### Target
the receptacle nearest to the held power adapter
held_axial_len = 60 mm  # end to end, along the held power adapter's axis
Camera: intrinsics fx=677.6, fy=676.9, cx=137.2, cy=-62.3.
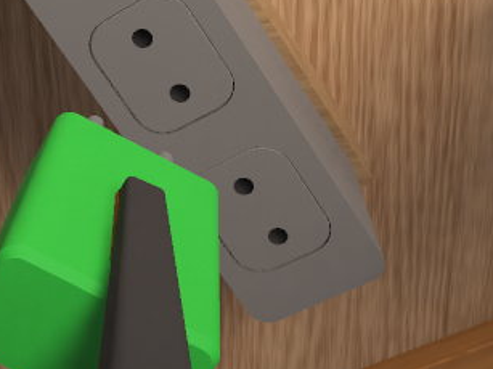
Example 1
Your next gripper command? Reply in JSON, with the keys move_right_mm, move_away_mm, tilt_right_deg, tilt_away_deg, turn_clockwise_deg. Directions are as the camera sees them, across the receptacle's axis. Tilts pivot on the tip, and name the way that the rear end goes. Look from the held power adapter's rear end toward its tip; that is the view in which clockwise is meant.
{"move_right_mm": 4.4, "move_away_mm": -9.2, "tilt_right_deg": 0, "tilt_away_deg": 0, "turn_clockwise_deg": 30}

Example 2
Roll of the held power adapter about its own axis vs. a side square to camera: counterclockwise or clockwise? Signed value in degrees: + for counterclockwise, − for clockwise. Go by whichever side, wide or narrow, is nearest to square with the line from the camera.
-16
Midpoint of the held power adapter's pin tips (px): (129, 140)
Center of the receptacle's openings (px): (161, 66)
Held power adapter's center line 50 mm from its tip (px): (96, 300)

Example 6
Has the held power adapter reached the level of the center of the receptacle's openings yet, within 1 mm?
No
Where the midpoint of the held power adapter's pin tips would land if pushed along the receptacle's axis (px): (139, 92)
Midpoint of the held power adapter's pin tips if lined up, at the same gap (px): (154, 110)
